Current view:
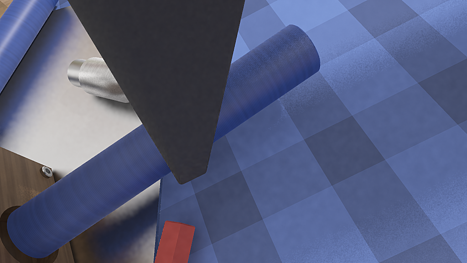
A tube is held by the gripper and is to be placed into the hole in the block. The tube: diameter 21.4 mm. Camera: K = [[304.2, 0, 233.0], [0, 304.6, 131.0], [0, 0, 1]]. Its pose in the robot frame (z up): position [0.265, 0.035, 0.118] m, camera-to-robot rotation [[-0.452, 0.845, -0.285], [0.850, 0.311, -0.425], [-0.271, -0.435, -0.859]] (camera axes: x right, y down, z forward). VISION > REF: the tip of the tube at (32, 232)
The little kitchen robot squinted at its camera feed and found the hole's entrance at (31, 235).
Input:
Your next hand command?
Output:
It's lined up and straight, so push it straight in.
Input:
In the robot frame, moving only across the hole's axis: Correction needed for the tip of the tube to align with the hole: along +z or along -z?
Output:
-z
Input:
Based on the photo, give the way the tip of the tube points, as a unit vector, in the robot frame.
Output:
[0.86, -0.52, 0.00]
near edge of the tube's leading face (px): (14, 244)
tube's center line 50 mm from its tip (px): (141, 158)
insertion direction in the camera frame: [-0.83, 0.56, -0.02]
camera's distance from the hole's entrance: 14.7 cm
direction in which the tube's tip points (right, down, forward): [-0.83, 0.56, -0.02]
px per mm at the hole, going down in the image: 2.6
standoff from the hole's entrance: 1.9 mm
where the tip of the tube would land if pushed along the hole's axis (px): (28, 235)
